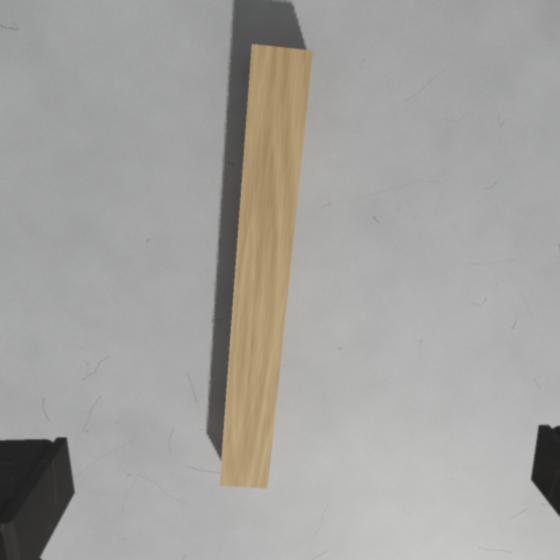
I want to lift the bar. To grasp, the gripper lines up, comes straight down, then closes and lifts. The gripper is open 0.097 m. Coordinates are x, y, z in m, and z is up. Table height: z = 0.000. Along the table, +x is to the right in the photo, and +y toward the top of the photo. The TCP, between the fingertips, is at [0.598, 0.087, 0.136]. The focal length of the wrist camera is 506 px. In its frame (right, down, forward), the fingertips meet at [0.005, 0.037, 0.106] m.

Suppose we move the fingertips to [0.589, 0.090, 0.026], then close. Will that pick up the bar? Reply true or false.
false
